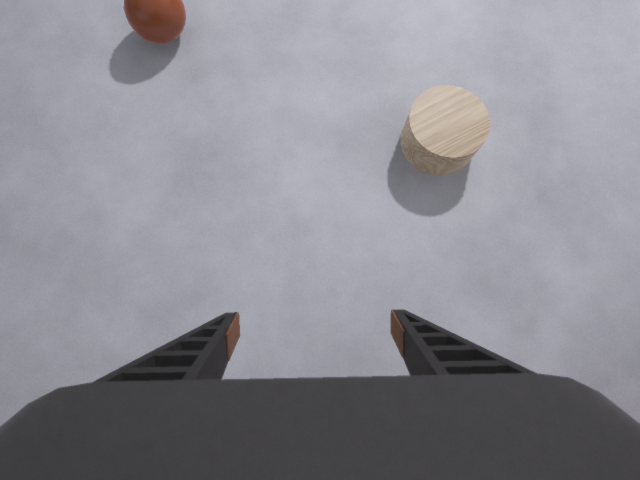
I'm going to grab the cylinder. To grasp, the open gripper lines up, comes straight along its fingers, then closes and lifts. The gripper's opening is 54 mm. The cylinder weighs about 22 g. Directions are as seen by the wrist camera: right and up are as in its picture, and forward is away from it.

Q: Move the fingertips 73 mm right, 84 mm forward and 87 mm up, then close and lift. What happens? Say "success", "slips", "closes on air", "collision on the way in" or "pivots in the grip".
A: success
